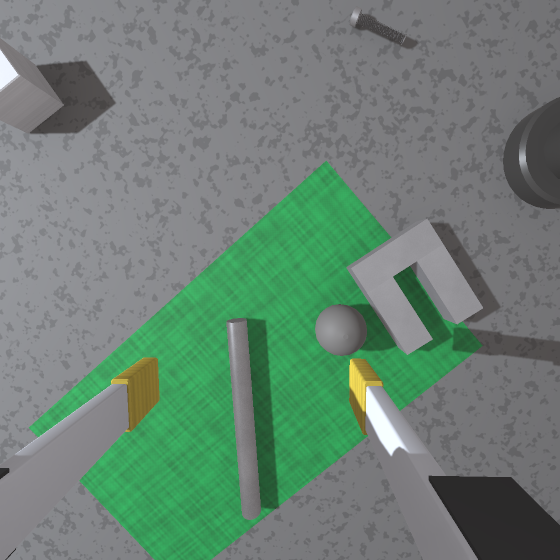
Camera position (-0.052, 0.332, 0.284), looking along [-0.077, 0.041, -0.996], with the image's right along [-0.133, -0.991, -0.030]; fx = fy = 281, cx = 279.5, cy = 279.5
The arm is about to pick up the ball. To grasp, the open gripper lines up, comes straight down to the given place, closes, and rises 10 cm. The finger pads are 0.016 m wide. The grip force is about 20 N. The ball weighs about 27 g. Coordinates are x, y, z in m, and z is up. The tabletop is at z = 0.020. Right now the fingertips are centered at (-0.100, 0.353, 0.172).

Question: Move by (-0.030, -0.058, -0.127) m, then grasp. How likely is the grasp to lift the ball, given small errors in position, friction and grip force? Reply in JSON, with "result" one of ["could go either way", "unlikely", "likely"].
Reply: {"result": "likely"}

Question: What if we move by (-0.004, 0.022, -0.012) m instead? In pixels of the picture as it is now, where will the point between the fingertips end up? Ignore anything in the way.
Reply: (210, 382)

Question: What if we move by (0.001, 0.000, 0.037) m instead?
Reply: (236, 435)

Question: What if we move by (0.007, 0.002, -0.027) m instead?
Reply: (253, 344)

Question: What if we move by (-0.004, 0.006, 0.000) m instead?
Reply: (240, 391)

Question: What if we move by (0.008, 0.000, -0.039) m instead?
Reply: (260, 334)

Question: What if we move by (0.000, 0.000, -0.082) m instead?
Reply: (267, 329)

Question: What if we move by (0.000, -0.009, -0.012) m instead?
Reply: (276, 366)

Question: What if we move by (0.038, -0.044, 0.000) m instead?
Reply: (349, 276)
